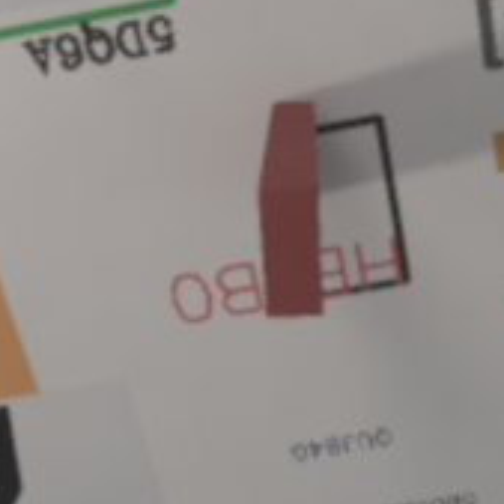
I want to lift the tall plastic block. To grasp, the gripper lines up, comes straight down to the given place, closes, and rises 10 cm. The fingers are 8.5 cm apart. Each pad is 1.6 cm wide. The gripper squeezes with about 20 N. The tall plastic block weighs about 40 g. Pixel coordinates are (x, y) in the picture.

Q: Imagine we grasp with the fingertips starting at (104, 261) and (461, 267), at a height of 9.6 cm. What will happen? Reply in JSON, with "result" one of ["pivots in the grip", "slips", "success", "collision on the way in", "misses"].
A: {"result": "misses"}
